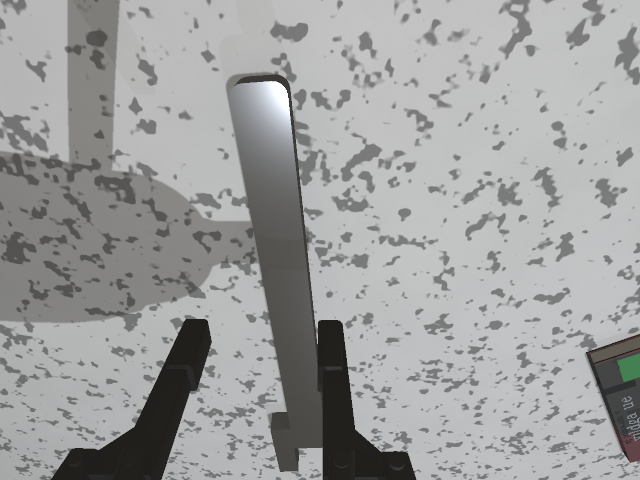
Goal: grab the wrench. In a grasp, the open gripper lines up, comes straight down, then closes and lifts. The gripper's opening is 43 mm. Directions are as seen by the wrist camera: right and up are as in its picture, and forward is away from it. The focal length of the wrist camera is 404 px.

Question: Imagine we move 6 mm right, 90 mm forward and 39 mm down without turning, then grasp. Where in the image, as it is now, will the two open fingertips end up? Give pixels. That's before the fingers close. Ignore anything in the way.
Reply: [258, 361] and [328, 362]

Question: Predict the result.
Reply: The fingers miss it, and close on air.

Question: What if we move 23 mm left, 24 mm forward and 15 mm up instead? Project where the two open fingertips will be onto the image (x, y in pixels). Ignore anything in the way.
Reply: [175, 286] and [268, 287]

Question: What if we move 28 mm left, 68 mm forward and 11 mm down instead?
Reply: [193, 323] and [269, 324]

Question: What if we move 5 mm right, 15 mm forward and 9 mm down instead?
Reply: [231, 343] and [330, 344]
